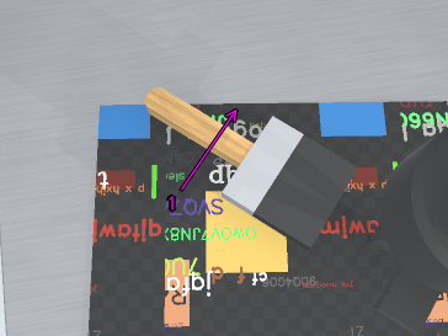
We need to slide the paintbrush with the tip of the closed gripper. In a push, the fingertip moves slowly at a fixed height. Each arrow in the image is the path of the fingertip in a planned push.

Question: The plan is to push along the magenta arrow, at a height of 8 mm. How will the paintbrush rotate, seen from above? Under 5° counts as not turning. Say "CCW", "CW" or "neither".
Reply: CW
